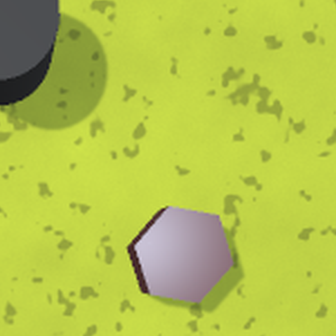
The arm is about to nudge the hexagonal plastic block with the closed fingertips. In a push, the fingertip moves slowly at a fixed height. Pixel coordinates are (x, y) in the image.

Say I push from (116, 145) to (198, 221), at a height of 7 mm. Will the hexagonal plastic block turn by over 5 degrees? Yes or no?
Yes
